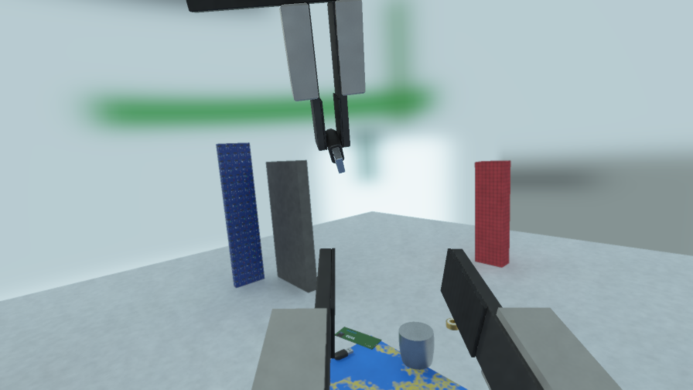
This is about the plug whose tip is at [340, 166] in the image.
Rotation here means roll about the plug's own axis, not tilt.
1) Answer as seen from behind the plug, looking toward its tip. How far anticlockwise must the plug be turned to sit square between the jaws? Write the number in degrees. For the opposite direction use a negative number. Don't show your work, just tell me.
+9

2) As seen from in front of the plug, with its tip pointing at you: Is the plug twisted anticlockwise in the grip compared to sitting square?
Yes

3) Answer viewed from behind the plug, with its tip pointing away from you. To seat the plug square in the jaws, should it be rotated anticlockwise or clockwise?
Anticlockwise

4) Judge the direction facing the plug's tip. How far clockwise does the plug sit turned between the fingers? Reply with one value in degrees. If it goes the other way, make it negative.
-9
